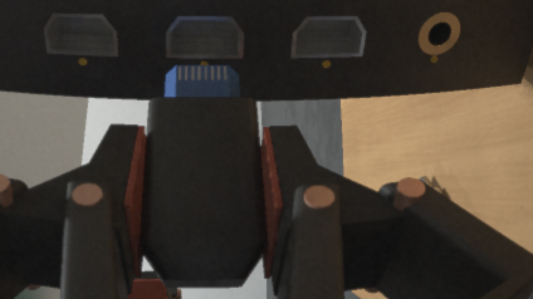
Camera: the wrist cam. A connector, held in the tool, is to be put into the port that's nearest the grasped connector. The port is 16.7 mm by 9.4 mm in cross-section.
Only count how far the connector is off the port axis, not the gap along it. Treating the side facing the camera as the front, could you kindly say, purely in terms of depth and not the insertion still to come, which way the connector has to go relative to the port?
Toward the front
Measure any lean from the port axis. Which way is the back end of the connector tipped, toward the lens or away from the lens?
Away from the lens
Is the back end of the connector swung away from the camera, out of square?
Yes
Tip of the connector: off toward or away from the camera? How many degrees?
Toward, 22.4°
